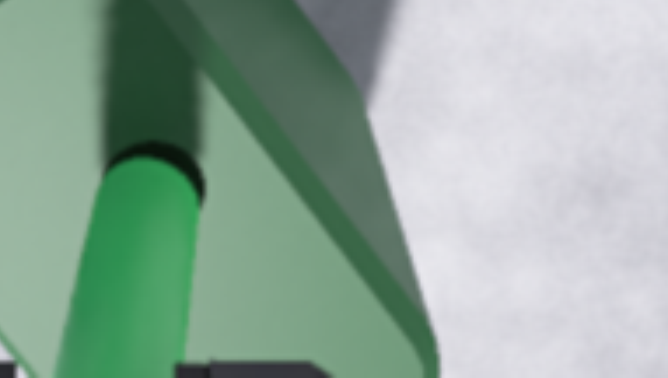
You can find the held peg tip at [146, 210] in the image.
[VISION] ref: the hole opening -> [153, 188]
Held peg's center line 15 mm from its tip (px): [122, 347]
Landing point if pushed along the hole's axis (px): [145, 181]
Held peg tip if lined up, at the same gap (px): [154, 217]
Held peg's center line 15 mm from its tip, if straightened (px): [152, 374]
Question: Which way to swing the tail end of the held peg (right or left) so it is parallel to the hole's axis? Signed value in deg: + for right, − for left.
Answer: +6.5
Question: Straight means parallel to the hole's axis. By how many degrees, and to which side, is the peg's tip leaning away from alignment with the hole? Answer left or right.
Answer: 6.5 degrees, right
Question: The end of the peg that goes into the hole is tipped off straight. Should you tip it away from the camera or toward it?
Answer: toward
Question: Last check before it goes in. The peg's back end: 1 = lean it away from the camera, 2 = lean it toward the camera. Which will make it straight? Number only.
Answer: 1
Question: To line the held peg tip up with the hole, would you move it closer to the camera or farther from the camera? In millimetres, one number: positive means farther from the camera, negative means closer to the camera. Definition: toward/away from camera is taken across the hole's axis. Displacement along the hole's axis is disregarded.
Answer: +0.6
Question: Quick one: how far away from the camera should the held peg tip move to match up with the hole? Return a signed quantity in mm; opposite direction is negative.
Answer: +0.6
